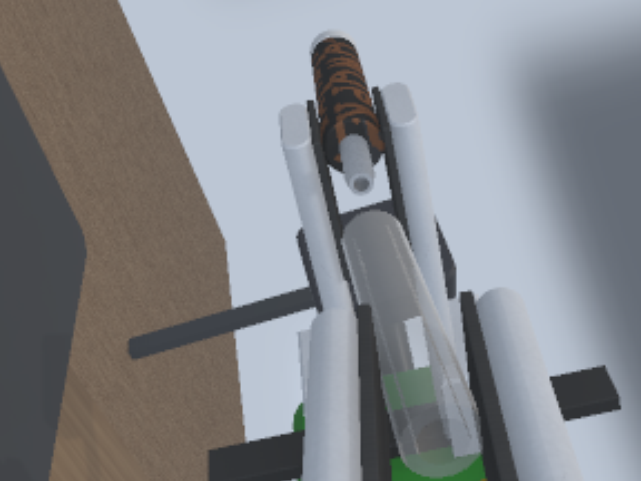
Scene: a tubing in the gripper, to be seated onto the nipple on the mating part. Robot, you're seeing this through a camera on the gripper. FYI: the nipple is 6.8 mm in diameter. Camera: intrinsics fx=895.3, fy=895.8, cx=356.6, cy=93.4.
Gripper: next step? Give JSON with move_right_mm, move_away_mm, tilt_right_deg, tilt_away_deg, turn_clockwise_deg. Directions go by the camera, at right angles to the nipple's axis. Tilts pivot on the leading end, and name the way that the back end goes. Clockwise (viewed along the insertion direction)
{"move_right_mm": 0.0, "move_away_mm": 2.5, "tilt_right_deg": -4, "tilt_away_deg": 0, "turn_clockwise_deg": 0}
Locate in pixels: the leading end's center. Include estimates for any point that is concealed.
(372, 237)
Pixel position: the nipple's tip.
(361, 184)
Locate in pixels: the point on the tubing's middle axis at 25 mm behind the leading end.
(399, 314)
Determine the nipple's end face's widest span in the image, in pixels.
25
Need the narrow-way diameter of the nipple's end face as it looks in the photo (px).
22
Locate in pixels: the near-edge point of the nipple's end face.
(359, 173)
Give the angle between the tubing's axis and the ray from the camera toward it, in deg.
30
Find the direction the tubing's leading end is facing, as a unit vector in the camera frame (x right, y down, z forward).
[-0.15, -0.33, 0.93]
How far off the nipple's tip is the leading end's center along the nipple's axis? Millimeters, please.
27.5 mm
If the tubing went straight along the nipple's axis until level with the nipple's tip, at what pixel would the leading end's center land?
(359, 173)
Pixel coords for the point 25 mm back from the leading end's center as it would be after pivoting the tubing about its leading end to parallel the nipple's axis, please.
(389, 316)
